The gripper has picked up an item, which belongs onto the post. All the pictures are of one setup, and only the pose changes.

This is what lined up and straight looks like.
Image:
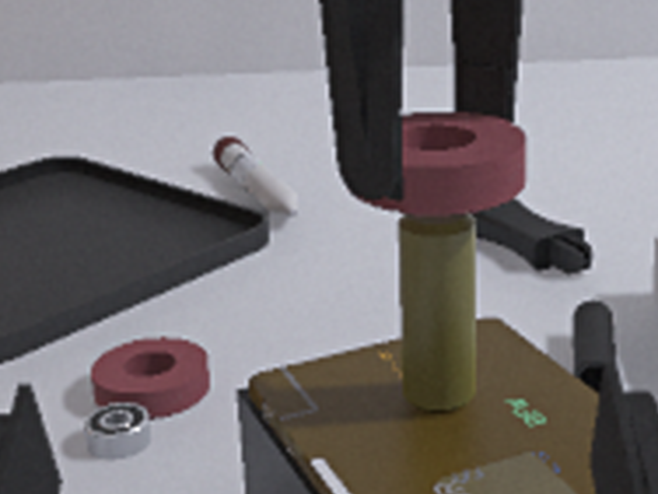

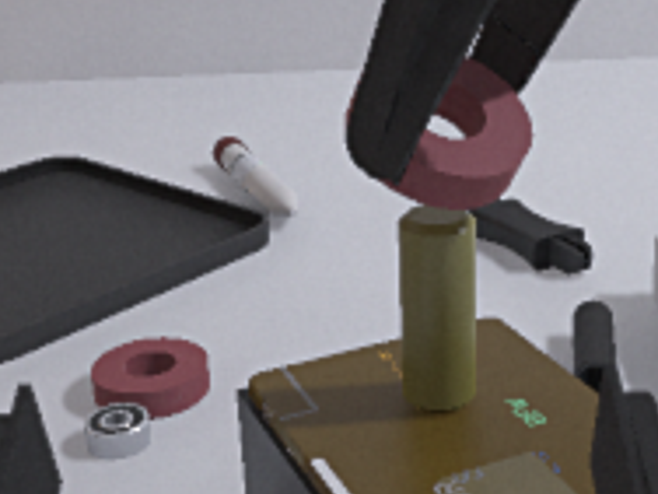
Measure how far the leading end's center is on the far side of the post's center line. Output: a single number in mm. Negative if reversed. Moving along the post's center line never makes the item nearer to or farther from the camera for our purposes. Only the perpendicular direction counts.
2
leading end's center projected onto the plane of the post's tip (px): (431, 210)

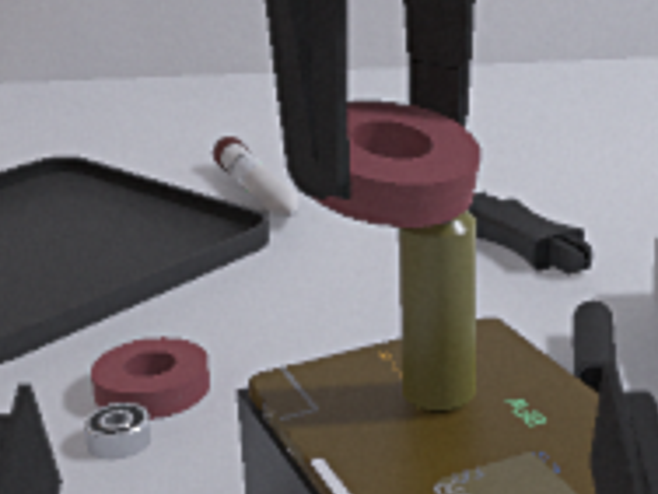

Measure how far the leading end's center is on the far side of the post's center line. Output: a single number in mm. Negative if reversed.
0
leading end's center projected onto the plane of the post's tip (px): (386, 214)

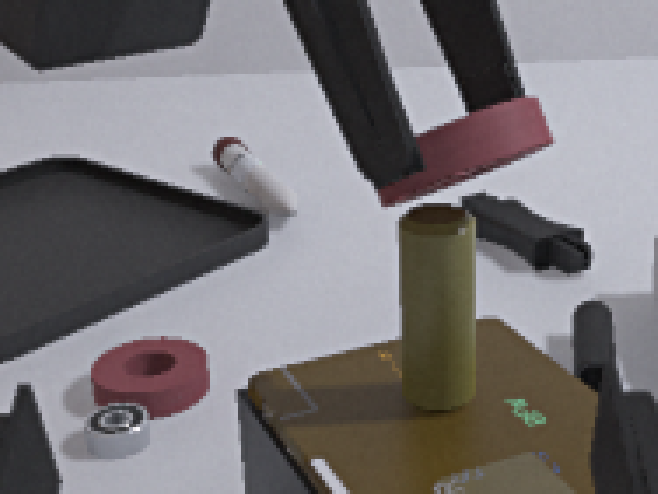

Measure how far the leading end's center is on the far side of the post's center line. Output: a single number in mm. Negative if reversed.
-5
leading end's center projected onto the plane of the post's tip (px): (468, 221)
